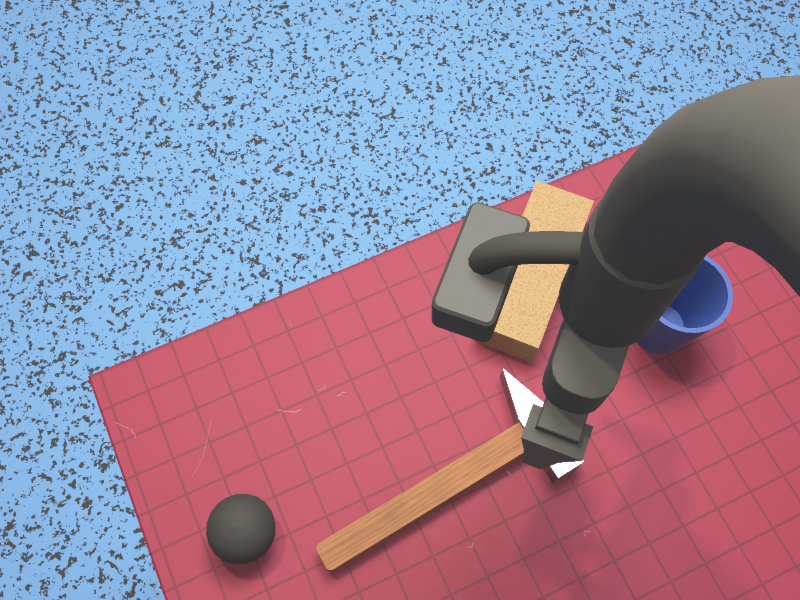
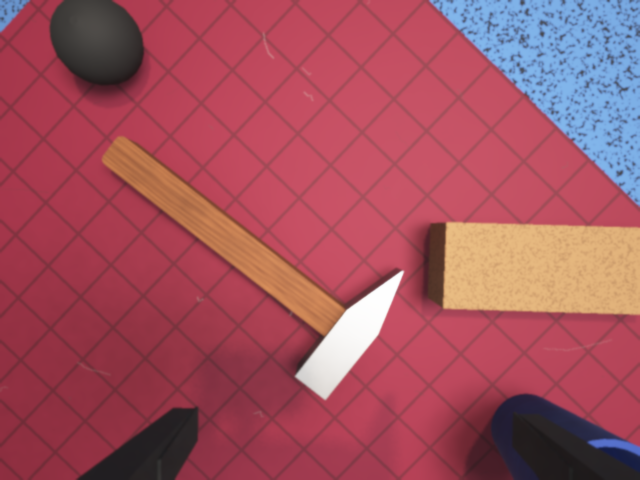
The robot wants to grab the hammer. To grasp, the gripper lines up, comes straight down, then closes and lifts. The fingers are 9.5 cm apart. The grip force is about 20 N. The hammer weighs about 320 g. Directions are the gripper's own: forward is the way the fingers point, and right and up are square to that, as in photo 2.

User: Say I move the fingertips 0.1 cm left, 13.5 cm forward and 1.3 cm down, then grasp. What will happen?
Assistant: It's held firmly, and lifts cleanly.

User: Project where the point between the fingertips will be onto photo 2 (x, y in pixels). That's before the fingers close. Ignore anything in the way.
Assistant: [336, 342]

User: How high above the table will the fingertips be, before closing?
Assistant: 0.6 cm

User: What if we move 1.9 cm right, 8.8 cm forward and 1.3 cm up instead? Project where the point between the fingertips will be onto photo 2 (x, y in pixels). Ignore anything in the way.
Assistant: [379, 318]

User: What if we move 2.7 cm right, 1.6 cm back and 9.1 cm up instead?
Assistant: [469, 108]

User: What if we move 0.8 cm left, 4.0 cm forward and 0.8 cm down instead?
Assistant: [327, 397]

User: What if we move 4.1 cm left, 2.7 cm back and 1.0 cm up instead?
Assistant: [189, 439]
